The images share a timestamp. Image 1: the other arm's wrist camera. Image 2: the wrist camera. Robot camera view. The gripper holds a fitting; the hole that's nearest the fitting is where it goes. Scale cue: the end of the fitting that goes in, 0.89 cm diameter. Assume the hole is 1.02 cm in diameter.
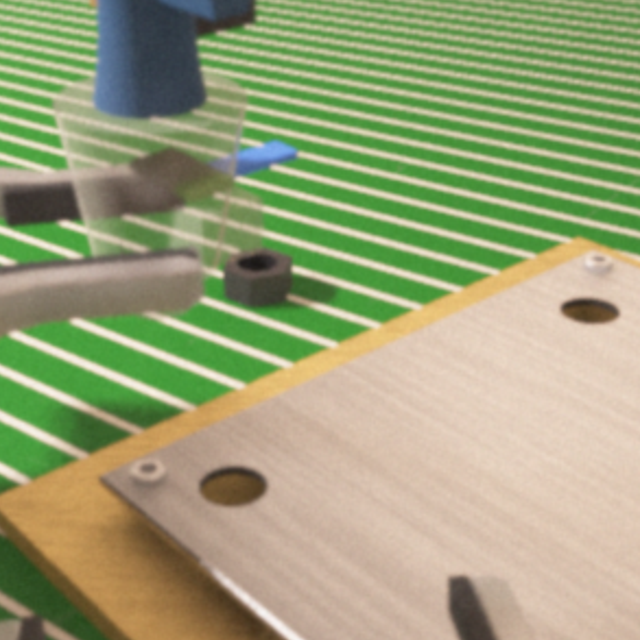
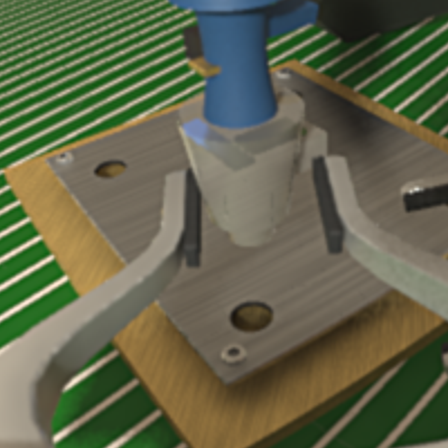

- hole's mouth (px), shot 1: (233, 486)
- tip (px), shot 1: (159, 303)
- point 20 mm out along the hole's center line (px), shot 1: (227, 368)
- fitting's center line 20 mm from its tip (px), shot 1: (152, 155)
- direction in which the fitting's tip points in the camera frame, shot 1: [0.03, 0.82, 0.57]
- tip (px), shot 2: (250, 233)
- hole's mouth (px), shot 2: (251, 316)
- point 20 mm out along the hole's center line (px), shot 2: (244, 251)
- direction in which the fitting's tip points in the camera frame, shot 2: [0.09, 0.91, 0.40]
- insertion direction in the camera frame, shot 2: [0.11, 0.90, 0.43]
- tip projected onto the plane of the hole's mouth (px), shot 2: (262, 342)
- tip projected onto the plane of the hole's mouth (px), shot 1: (176, 499)
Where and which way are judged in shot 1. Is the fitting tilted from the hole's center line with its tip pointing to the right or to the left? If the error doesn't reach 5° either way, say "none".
none
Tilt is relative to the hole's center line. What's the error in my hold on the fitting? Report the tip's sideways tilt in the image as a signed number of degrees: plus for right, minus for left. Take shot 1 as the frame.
-2°
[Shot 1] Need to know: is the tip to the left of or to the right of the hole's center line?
left
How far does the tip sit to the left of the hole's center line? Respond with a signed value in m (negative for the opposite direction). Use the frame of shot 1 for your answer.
0.008
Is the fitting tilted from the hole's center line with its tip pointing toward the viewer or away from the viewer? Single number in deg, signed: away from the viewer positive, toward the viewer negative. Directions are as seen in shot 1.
1
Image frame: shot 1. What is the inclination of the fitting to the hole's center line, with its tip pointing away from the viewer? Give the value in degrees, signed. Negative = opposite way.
1
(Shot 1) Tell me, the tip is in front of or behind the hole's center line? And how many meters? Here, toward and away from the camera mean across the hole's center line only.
0.002 m in front
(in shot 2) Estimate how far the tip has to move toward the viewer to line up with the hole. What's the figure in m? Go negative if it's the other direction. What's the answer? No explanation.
-0.009
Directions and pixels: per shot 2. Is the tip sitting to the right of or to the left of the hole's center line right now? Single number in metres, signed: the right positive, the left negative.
0.002
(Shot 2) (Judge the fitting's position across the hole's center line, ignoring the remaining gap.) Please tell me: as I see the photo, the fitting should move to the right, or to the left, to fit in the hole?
To the left
